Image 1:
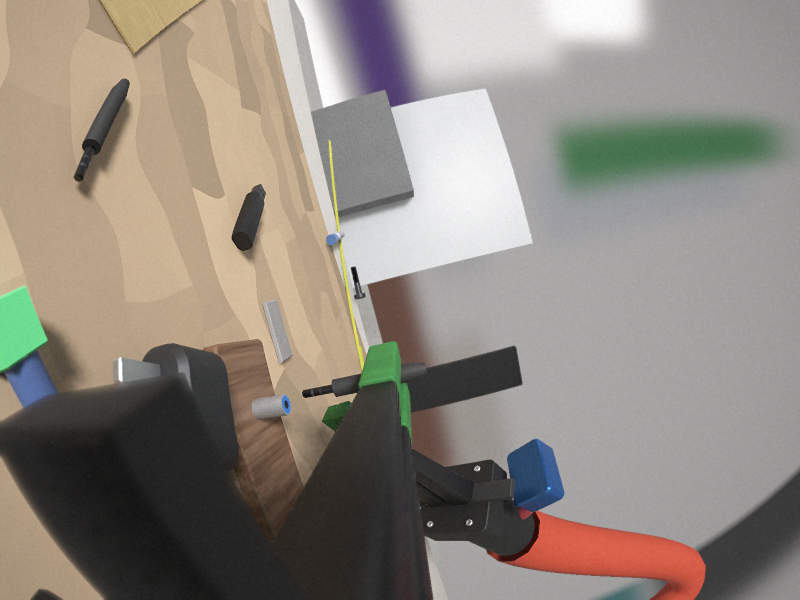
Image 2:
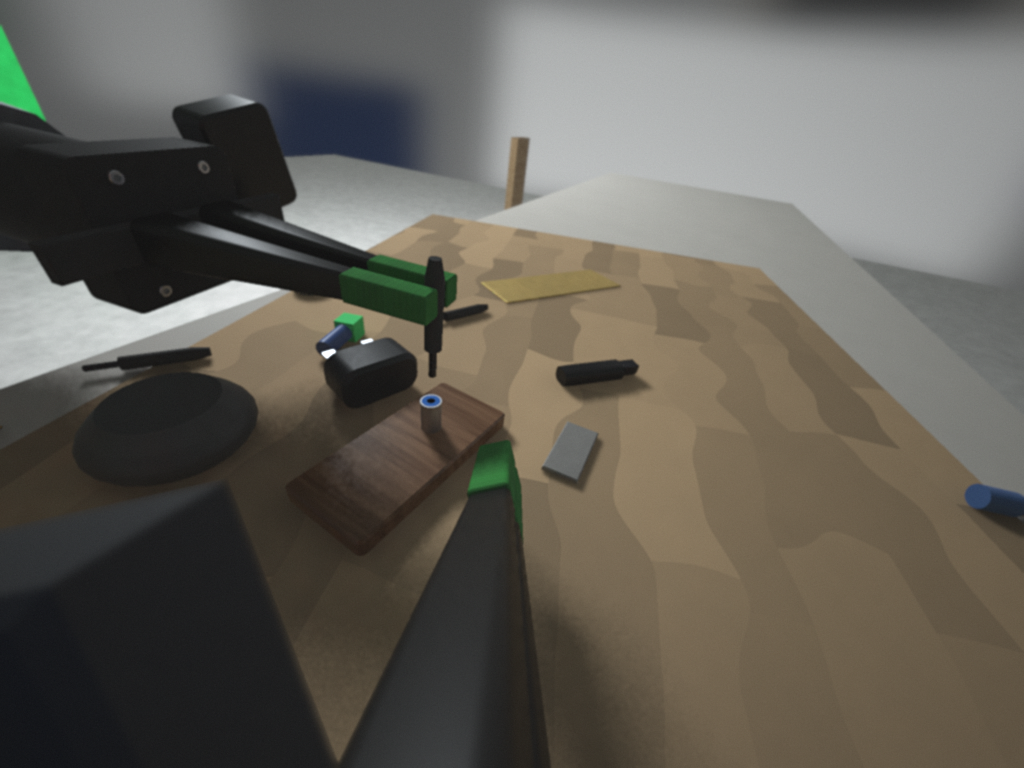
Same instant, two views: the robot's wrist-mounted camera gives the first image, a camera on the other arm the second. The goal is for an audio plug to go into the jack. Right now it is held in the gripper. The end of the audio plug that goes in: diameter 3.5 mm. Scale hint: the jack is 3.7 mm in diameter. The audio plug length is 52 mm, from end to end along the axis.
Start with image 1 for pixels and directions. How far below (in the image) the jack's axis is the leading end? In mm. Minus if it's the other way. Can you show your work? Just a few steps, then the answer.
Leading end at (303, 394), jack at (286, 404)
Gap along the axis ≈ 10.1 mm
Pushed straight in, it lands at (282, 398)
Its miss has a component of 7.1 px toward the top of the picture
Scale that way ≈ 2.34 px/mm
Offset = 7.1 / 2.34 = 3.0 mm
Final answer: -3.0
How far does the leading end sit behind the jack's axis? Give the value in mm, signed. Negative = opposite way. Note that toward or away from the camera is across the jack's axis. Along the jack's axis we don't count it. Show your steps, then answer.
Image 1: leading end at (303, 394), jack at (286, 404)
Image 2: leading end at (432, 376), jack at (431, 400)
Let g be the gap along the axis, d the offset away from image 1's camera, and s the offset downward in image 1
s ≈ -3.1 mm
In image 1 it looks 7.8 mm out along the axis: 0.9 g + 0.45 d = 7.8
In image 2 it looks 10.5 mm out along the axis: 0.79 g - 0.48 d - 0.38 s = 10.5
Solving: g = 10.1 mm, d = -2.8 mm
Final answer: -2.8
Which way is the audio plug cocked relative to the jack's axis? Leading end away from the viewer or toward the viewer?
toward
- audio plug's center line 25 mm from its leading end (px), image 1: (360, 382)
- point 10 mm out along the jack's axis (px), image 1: (307, 401)
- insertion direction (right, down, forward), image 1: [-0.97, 0.24, 0.08]
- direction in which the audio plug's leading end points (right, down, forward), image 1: [-0.97, 0.24, 0.04]
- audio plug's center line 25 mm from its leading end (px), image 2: (433, 324)
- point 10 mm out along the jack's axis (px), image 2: (430, 382)
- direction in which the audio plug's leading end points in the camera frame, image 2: [-0.14, 0.80, 0.59]
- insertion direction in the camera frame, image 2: [-0.11, 0.81, 0.57]
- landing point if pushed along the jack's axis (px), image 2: (432, 395)
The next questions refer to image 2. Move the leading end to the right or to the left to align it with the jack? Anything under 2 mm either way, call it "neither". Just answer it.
neither
